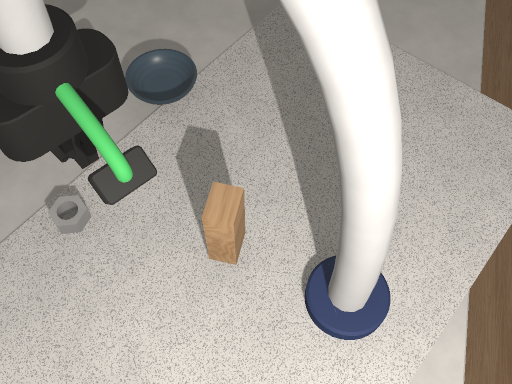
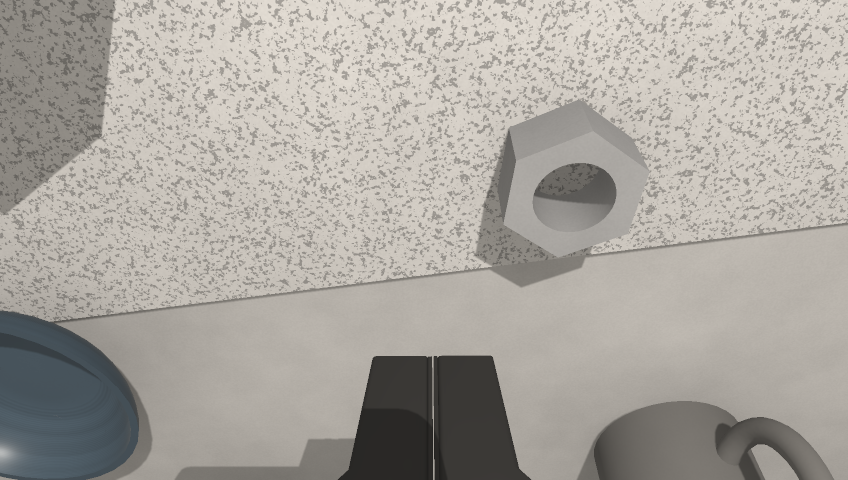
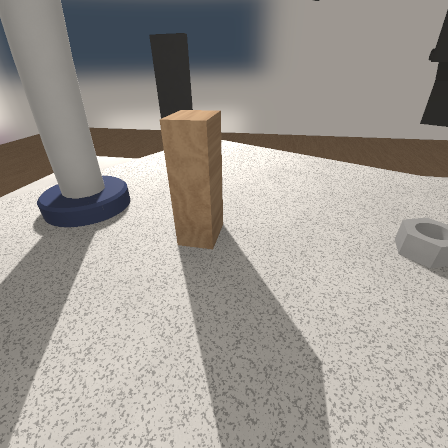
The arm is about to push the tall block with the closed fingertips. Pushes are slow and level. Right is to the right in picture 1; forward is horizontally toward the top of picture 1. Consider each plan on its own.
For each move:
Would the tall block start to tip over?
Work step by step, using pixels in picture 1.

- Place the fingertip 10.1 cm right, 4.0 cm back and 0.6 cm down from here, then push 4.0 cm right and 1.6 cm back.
Center of mass: (225, 225)
Path: (182, 195) to (222, 209)
The push is 9.8 cm up, and the edge of the base is 1.6 cm past the center of mass.
Tipping takes table friction over about 0.2, and most tables have more.
Answer: Yes

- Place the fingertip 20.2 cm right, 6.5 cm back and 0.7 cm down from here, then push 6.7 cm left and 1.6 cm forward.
Center of mass: (225, 225)
Path: (283, 218) to (216, 203)
The push is 9.7 cm up, and the edge of the base is 1.6 cm past the center of mass.
Tipping takes table friction over about 0.2, and most tables have more.
Answer: Yes
